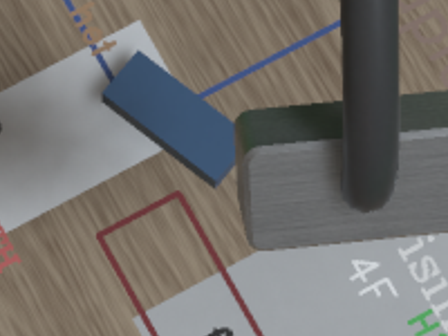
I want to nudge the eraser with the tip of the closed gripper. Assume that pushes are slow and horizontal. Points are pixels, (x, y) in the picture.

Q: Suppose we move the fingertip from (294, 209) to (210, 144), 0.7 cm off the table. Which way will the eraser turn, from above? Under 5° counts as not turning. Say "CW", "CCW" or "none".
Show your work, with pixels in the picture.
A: In the picture, it goes mostly left.
The center of mass is at (176, 119).
The push's line passes through the center of mass.
Pushing left, through the center of mass, slides it with almost no turn.
Answer: none
